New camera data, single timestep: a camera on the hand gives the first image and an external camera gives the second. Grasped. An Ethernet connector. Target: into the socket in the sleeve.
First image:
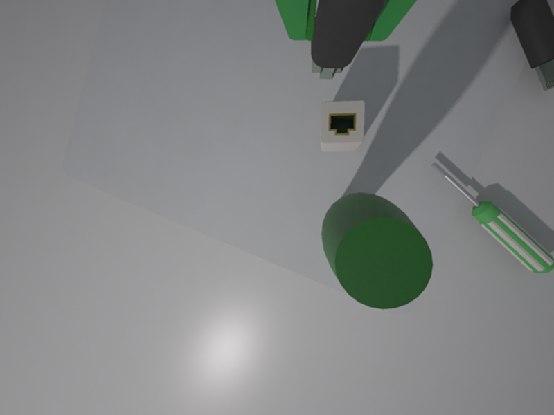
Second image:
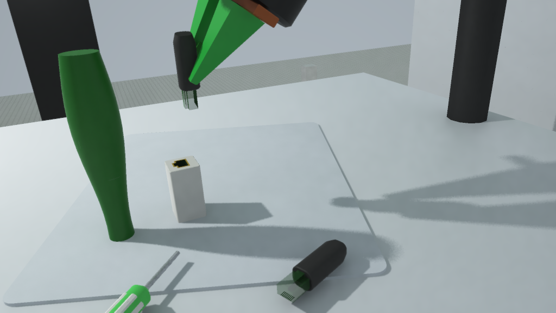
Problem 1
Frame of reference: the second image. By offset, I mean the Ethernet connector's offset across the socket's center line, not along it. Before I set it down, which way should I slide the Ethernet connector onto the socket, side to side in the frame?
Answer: Left
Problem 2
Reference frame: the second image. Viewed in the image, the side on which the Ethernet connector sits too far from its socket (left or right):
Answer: Right
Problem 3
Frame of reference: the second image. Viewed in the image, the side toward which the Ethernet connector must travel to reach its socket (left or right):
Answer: Left
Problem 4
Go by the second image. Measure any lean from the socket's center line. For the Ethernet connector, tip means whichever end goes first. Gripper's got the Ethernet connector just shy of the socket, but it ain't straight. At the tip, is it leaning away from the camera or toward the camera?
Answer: Away
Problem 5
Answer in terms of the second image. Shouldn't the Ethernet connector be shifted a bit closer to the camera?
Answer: Yes
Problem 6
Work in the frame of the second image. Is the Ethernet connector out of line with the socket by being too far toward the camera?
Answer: No
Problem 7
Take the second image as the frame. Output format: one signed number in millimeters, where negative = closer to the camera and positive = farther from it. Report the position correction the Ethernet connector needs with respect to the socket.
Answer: -10.8
